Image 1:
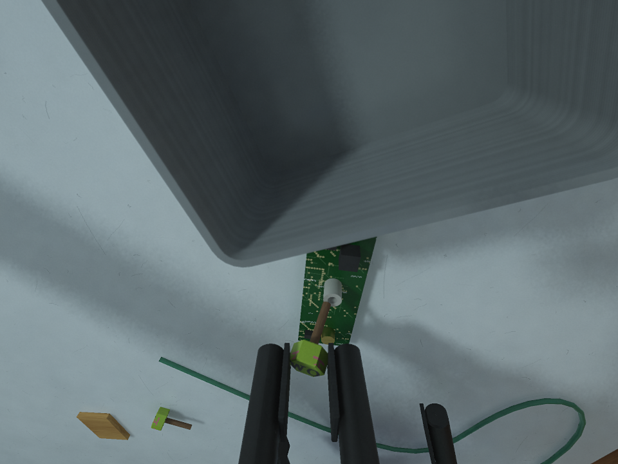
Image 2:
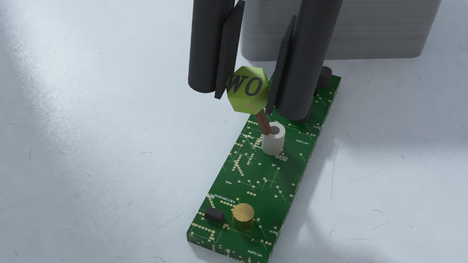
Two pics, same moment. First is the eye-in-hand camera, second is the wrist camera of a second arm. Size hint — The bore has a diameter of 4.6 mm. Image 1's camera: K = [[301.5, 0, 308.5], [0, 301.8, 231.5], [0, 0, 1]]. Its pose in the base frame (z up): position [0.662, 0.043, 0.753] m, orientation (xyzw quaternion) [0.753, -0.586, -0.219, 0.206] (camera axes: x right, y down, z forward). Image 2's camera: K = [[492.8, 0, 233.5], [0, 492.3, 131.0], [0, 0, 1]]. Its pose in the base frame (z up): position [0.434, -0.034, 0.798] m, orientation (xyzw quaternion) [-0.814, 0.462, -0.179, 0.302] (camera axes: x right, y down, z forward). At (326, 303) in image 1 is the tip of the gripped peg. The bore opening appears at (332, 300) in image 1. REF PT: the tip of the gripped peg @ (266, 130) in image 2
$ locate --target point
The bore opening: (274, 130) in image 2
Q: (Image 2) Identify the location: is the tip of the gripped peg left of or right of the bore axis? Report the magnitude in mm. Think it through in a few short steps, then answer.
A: Tip at (266, 130), bore at (274, 130)
Gap along the axis ≈ 0.8 mm
Pushed straight in, it lands at (266, 132)
Its miss has a component of 7.3 px left
Scale that way ≈ 2.52 px/mm
Offset = 7.3 / 2.52 = 2.9 mm
Final answer: 2.9 mm left

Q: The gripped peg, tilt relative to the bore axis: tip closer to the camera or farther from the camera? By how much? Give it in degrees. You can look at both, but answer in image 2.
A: 10 deg farther

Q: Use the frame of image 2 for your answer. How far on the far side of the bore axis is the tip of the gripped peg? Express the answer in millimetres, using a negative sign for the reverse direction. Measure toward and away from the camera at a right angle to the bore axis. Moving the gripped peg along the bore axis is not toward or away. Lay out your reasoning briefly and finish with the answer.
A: Image 2: tip at (266, 130), bore at (274, 130)
Image 1: tip at (326, 303), bore at (332, 300)
Let g be the gap along the axis, d the offset away from image 2's camera, and s the offset to the right in image 2
s ≈ -2.9 mm
In image 2 it looks -0.5 mm out along the axis: 0.66 g + 0.75 d + 0.01 s = -0.5
In image 1 it looks 1.9 mm out along the axis: 0.73 g - 0.67 d - 0.11 s = 1.9
Solving: g = 0.9 mm, d = -1.4 mm
Final answer: -1.4

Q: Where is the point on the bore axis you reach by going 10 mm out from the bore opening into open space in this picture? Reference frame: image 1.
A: (331, 316)

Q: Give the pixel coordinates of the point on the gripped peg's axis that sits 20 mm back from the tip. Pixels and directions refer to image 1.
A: (314, 342)

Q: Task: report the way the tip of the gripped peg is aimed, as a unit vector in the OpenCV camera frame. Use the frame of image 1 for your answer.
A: [0.32, -0.70, 0.63]

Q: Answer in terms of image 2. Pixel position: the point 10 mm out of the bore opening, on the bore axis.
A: (276, 113)

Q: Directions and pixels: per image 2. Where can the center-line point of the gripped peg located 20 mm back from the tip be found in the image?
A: (254, 101)

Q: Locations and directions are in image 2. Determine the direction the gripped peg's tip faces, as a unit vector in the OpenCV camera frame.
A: [0.28, 0.52, 0.80]

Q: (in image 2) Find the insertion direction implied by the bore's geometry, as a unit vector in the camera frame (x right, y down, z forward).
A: [-0.01, 0.66, 0.75]

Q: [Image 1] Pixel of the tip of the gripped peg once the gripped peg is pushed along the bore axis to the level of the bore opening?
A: (327, 302)

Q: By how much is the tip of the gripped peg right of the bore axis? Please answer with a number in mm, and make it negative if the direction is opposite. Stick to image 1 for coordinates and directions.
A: -2.6
